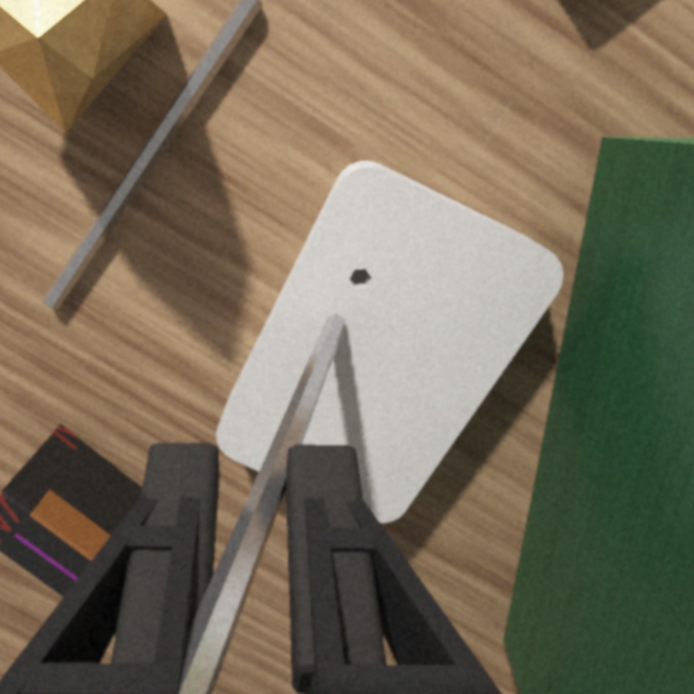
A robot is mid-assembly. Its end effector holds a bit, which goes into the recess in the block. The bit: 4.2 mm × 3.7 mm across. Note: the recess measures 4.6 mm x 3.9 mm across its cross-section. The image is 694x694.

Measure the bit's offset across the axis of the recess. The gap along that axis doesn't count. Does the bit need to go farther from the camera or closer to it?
Closer to the camera, by 8.7 mm.

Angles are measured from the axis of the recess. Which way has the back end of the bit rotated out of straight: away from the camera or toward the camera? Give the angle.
Away from the camera, 4°

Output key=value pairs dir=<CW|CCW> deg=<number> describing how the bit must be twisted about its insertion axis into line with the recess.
dir=CW deg=24

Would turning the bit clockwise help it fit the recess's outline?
Yes.

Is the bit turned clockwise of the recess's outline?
No.

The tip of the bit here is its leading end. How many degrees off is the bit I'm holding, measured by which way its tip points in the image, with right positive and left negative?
10°

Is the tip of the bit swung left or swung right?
It's swung right.

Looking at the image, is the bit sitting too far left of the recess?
Yes
